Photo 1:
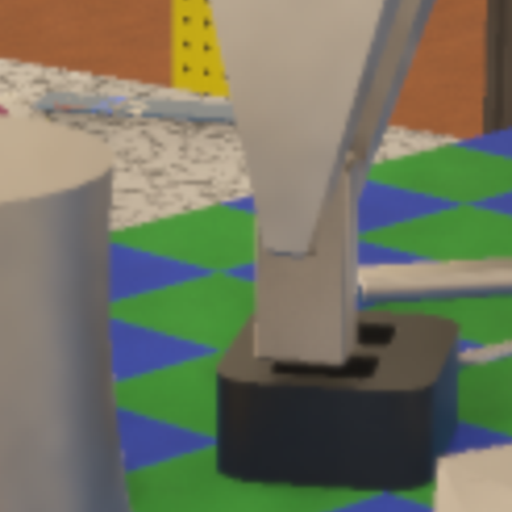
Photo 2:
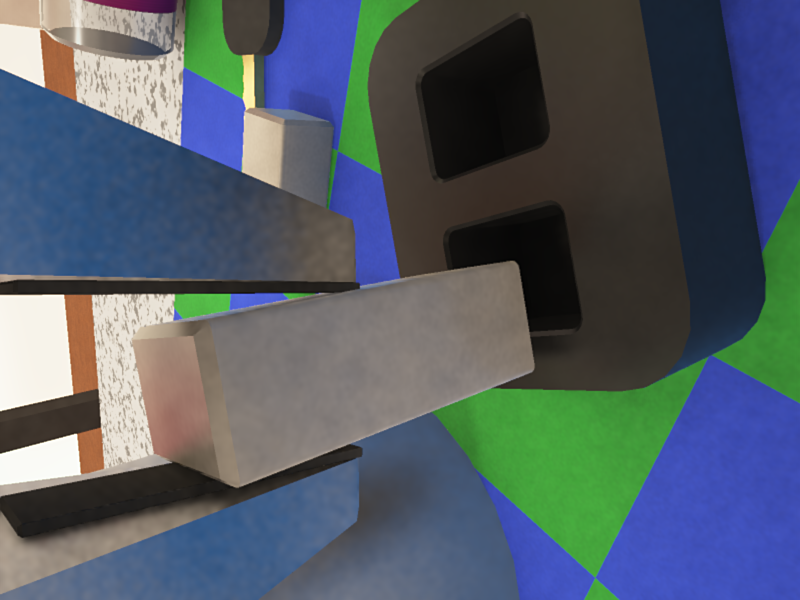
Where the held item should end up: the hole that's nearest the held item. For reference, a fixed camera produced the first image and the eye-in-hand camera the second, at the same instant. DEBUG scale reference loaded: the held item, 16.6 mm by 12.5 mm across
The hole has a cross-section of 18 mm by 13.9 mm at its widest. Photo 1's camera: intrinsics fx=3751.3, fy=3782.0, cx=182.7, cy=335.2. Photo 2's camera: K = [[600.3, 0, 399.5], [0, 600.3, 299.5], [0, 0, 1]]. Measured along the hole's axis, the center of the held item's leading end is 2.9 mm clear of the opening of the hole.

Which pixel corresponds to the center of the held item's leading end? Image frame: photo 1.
(305, 354)

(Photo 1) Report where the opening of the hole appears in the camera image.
(326, 364)

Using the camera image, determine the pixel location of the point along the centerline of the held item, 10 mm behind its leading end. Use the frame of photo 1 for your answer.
(306, 301)

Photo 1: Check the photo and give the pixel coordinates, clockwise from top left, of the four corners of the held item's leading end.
(271, 342), (350, 349), (339, 366), (259, 360)

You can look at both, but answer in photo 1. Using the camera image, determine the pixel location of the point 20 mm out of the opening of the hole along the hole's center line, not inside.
(327, 258)

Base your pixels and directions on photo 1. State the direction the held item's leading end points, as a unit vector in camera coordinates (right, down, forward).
[-0.01, 0.95, 0.30]

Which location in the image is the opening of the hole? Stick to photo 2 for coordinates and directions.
(505, 276)

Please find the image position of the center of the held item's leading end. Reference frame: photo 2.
(476, 318)

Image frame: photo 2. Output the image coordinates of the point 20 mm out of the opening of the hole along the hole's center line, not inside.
(374, 301)

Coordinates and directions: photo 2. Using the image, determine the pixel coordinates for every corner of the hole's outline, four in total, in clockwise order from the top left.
(443, 232), (559, 202), (580, 329), (462, 337)

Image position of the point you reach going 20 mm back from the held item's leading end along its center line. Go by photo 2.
(341, 355)

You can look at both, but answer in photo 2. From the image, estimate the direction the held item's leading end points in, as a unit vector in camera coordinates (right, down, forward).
[0.75, -0.16, 0.64]

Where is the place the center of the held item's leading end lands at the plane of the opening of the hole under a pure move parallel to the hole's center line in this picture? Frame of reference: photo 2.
(492, 314)

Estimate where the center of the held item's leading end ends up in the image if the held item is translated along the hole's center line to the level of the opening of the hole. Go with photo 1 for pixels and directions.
(305, 370)

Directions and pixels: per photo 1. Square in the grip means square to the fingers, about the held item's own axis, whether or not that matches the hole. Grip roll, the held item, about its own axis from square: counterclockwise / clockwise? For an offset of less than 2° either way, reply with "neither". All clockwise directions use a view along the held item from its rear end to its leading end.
counterclockwise

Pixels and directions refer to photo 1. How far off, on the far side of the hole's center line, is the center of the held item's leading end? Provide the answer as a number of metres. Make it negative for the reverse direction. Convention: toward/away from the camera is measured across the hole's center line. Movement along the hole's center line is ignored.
-0.0038

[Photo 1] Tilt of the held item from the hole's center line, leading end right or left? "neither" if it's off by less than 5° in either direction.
neither

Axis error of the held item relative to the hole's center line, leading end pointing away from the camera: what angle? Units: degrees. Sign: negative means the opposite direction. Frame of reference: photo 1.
1
